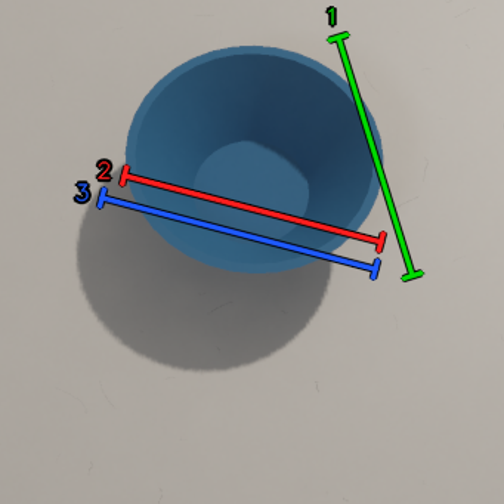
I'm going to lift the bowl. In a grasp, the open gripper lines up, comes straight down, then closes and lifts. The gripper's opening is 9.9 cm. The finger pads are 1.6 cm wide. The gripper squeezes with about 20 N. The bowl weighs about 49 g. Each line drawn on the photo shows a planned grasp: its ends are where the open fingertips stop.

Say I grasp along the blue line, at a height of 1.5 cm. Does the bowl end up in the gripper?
Yes.
